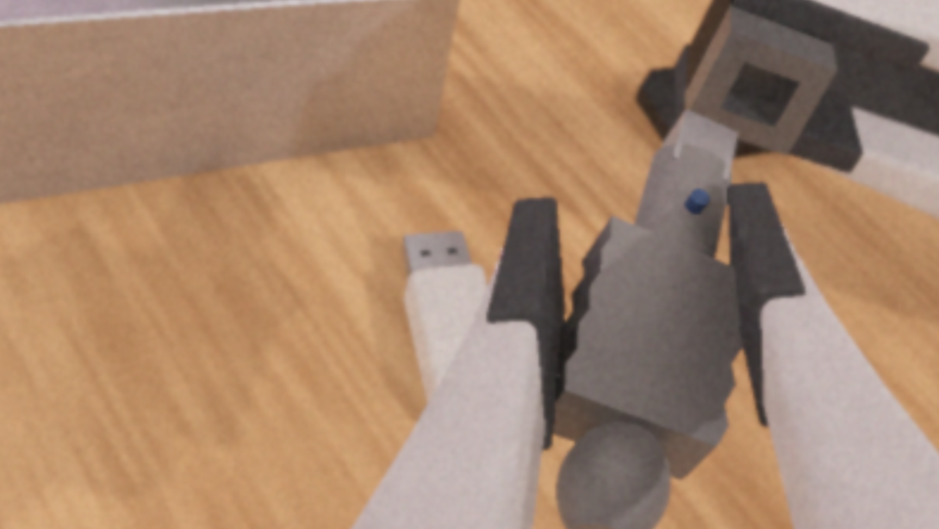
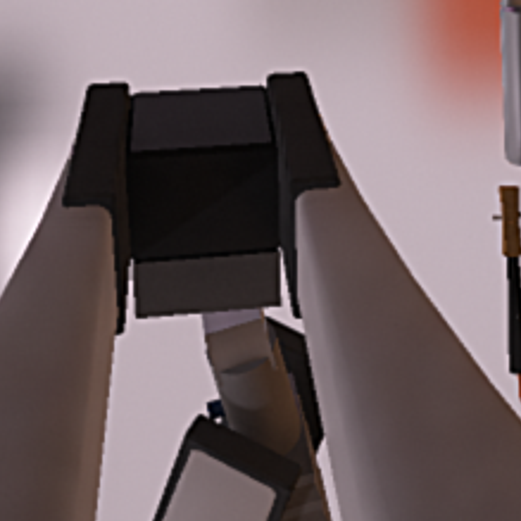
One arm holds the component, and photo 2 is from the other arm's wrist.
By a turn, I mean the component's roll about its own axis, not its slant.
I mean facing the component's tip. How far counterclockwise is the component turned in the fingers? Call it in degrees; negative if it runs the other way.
25

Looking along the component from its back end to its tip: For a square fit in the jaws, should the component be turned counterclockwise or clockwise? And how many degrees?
25° counterclockwise
